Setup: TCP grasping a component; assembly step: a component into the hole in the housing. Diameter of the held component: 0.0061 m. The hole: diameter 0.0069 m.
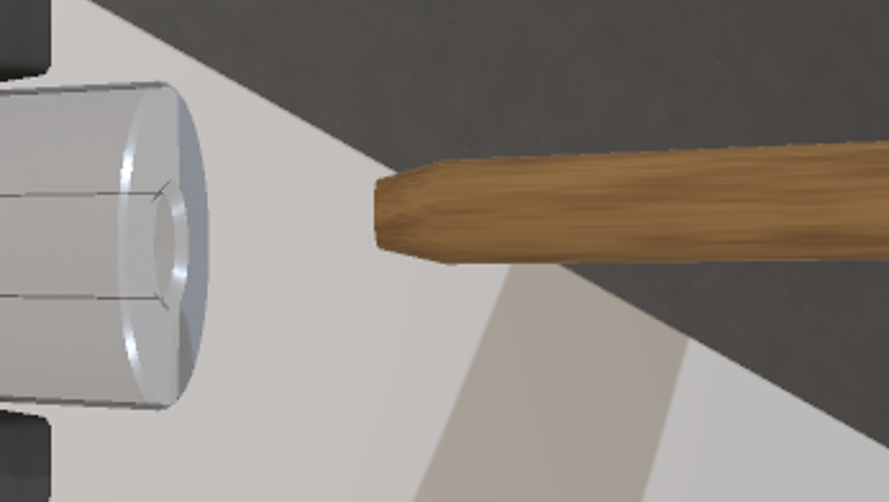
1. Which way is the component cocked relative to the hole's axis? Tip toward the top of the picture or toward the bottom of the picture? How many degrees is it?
Down, 1°
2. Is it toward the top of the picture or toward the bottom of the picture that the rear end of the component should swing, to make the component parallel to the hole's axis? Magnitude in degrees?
Down, 1°
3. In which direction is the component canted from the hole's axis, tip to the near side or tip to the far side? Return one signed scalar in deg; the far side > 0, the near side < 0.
1
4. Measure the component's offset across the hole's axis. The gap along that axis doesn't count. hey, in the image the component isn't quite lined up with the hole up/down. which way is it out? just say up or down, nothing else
up
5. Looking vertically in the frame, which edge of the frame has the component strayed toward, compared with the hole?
The top edge
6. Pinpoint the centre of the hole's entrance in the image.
(171, 245)
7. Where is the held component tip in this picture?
(379, 214)
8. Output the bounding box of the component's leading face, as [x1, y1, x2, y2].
[373, 179, 384, 248]
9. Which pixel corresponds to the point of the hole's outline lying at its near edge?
(157, 246)
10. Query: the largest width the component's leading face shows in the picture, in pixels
70 px
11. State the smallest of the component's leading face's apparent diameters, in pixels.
11 px
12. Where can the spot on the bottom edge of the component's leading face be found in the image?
(379, 249)
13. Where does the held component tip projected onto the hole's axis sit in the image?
(377, 245)
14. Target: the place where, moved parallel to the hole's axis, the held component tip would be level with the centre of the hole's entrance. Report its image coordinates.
(175, 216)
